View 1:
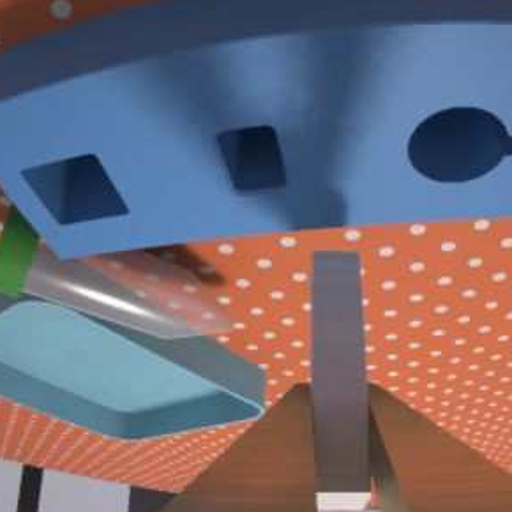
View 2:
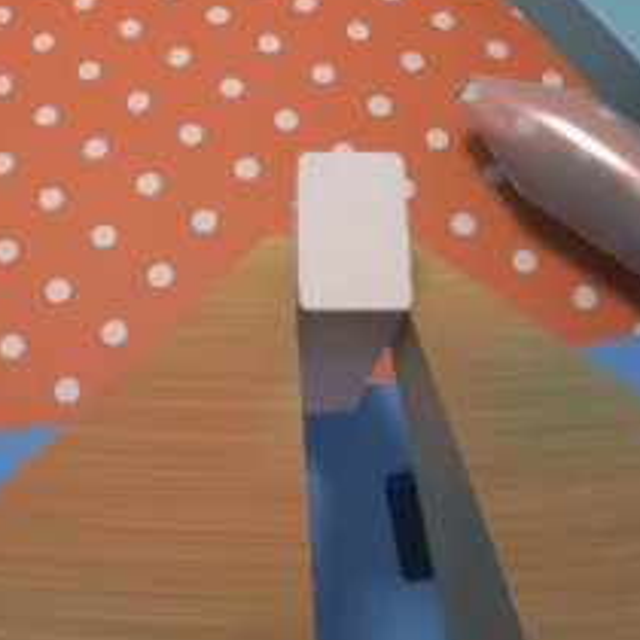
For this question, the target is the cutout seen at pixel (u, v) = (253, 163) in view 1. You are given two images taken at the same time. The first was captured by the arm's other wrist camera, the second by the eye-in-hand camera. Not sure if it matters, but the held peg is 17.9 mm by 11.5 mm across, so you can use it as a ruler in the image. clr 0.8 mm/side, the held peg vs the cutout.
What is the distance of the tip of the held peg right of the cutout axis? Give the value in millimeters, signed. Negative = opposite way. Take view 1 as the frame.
19.6
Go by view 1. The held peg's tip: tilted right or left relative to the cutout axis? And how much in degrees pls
right, 1°
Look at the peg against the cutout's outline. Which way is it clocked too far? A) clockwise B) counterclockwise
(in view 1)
A
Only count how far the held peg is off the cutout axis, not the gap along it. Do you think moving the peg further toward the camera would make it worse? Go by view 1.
No
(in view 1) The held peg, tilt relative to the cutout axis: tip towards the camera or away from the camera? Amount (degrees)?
away, 3°
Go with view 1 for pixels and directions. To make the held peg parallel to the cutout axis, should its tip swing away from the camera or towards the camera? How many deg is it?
towards, 3°
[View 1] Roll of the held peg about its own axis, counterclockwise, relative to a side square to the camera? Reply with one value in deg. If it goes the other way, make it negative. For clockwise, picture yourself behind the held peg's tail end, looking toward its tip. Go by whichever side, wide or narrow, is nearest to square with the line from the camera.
-4
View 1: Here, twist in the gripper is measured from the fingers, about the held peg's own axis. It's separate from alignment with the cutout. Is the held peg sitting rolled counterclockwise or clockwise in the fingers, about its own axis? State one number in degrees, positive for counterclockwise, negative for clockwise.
0
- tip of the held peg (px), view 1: (334, 273)
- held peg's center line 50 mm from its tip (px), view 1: (338, 469)
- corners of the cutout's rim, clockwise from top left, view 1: (213, 135), (273, 127), (288, 189), (235, 195)
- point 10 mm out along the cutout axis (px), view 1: (250, 195)
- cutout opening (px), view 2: (431, 522)
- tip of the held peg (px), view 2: (320, 359)
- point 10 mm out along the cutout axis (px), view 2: (441, 515)
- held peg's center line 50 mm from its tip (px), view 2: (347, 252)
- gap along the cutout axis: 12.4 mm
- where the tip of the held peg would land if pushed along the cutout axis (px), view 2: (316, 378)
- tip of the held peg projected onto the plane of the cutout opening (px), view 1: (332, 235)
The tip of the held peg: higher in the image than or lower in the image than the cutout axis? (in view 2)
higher
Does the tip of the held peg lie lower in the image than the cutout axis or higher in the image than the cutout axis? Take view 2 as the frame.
higher
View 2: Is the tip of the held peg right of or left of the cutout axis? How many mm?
left, 19.2 mm
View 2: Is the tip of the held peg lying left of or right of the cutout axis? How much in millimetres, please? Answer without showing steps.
left, 19.2 mm
